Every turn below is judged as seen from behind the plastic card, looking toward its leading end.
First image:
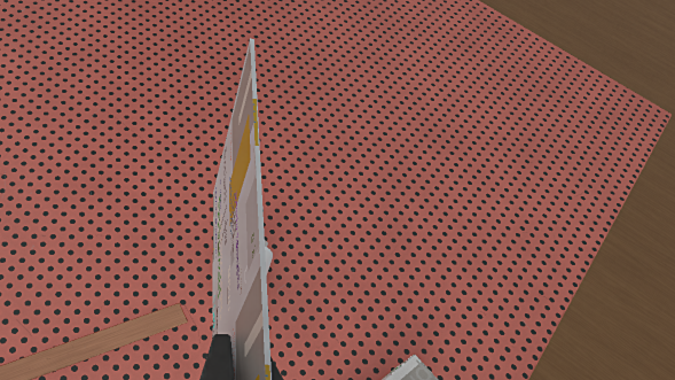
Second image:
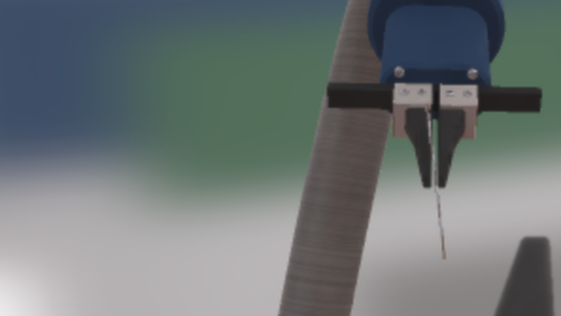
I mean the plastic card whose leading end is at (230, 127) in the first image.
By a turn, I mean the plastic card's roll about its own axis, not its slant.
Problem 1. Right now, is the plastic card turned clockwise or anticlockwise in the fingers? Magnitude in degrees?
clockwise, 7.8°
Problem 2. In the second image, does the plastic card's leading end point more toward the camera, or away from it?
toward
